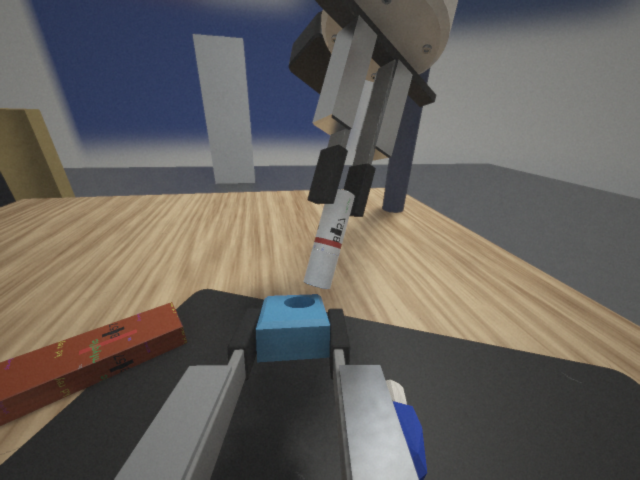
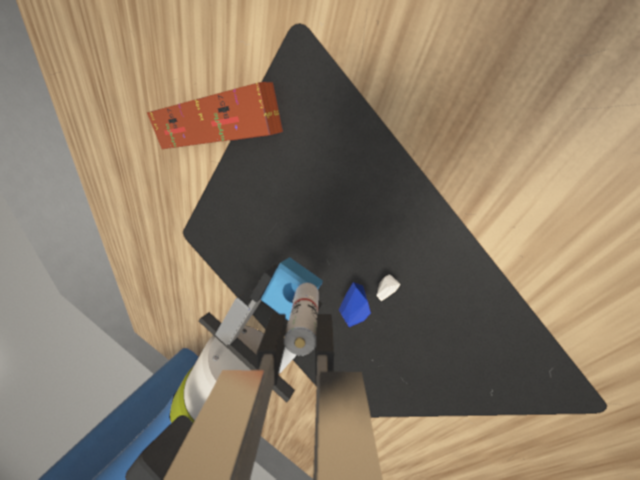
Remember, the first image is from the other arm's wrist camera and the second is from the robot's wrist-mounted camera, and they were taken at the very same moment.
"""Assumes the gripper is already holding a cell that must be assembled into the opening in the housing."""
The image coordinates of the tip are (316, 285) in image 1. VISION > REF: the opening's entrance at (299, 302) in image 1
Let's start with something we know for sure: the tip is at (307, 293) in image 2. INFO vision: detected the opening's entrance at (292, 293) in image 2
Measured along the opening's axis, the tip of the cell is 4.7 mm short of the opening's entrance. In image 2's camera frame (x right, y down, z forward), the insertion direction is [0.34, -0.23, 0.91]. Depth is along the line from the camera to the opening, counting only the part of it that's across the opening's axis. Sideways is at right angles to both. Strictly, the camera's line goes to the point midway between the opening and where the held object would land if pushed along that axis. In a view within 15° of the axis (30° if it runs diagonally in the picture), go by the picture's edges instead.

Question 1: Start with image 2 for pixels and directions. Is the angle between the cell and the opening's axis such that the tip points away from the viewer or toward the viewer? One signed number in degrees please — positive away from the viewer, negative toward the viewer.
13
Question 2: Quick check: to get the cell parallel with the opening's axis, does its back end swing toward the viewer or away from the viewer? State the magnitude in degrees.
away, 13 degrees
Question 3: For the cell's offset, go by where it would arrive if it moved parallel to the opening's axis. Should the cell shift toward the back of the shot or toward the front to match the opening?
Toward the back
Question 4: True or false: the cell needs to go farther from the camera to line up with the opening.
True
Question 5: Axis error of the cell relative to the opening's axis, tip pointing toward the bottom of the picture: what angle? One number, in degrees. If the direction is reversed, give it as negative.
-14
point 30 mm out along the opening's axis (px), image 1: (298, 239)
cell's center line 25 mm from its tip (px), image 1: (329, 238)
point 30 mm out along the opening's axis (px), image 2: (268, 314)
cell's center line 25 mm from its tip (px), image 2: (304, 313)
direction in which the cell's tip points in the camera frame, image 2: [0.01, -0.23, 0.97]
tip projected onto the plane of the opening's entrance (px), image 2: (309, 290)
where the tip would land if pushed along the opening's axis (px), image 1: (316, 294)
